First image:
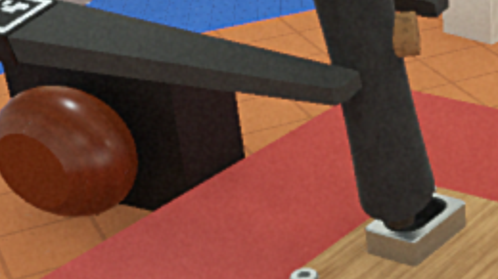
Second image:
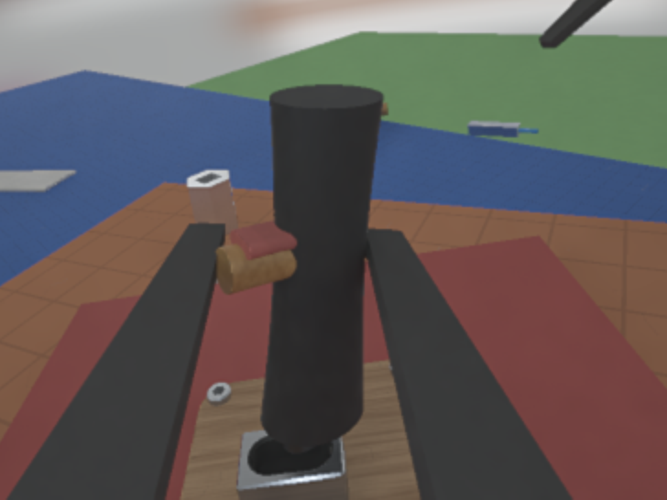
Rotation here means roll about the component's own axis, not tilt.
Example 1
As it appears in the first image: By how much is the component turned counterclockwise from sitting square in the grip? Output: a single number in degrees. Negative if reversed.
31
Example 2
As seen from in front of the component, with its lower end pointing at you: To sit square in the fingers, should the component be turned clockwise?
no
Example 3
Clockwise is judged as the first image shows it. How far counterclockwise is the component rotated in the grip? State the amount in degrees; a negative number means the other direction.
31
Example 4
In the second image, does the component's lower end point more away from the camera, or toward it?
away
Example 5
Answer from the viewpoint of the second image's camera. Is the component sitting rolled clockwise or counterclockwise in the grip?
counterclockwise
